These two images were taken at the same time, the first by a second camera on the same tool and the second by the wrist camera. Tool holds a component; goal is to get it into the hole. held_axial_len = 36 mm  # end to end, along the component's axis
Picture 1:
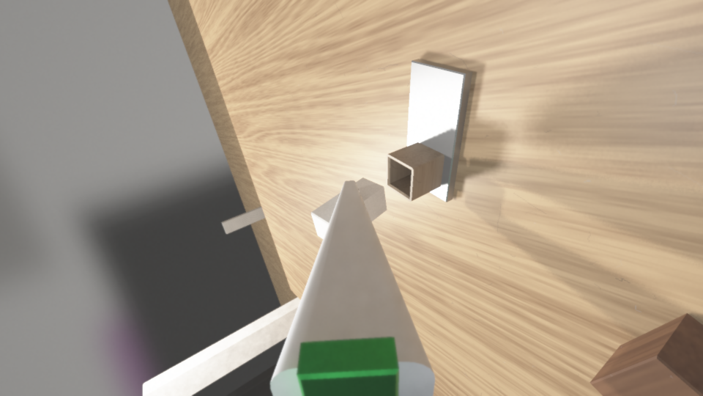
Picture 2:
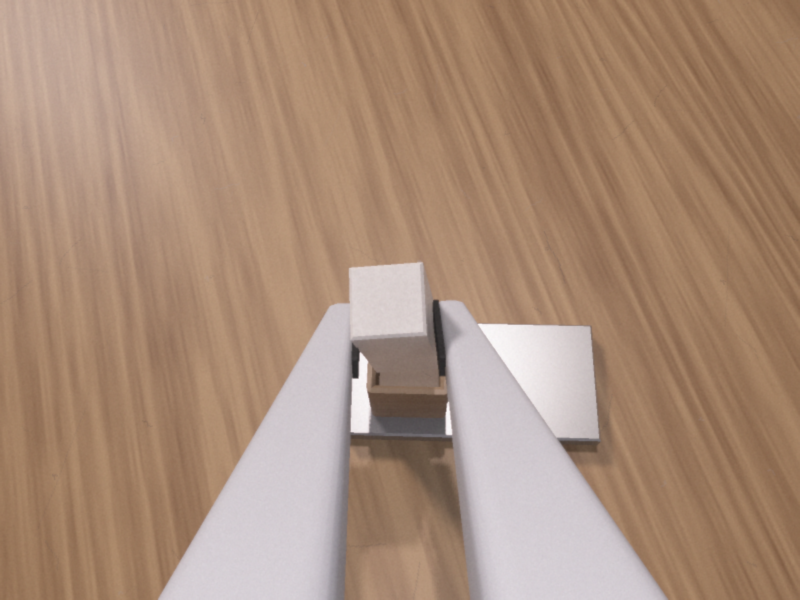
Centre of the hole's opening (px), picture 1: (398, 177)
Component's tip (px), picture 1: (375, 193)
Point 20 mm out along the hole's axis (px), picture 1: (369, 190)
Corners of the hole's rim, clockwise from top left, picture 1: (389, 158), (410, 170), (408, 197), (388, 184)
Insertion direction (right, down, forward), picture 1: [0.82, -0.37, 0.44]
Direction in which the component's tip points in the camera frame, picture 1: [0.72, -0.50, 0.48]
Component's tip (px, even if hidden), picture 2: (406, 340)
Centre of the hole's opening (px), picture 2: (408, 354)
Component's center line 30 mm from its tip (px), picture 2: (390, 307)
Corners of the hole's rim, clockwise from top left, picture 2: (377, 323), (441, 325), (440, 385), (375, 384)
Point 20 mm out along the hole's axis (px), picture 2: (407, 325)
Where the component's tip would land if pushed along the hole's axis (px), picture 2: (407, 366)
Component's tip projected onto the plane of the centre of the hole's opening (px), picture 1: (402, 180)

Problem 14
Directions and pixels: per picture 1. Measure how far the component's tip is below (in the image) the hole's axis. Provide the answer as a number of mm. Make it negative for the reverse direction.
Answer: 2

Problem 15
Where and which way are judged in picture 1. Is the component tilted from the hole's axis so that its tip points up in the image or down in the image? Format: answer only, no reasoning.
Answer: Up

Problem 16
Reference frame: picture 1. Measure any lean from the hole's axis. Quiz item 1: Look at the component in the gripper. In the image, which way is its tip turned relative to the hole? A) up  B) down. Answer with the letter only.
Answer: A

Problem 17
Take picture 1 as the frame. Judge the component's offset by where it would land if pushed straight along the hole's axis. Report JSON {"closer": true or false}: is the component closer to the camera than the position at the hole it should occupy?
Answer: {"closer": true}

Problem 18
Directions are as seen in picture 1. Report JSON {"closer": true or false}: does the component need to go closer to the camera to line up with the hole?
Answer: {"closer": false}

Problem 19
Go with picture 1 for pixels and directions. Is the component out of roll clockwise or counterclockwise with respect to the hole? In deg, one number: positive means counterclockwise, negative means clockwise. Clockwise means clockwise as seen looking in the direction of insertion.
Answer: 3

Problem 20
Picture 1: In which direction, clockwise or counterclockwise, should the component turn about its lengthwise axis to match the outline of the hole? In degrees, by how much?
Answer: Clockwise, 3°

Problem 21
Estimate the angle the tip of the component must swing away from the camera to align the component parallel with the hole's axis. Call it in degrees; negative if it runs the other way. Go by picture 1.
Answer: -3

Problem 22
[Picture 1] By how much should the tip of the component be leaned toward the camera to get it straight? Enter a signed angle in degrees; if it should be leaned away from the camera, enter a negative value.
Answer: 3°
